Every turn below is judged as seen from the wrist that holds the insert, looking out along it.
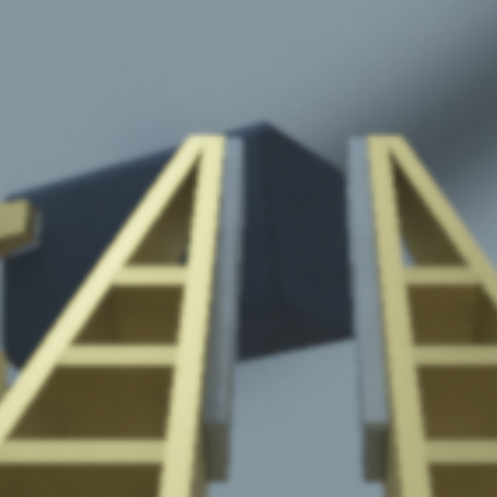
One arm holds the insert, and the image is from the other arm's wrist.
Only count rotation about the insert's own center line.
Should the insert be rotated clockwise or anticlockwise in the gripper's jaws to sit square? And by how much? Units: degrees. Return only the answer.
anticlockwise, 17.4 degrees

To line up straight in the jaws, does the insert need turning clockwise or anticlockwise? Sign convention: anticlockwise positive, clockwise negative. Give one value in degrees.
17.4

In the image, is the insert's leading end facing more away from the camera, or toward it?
toward
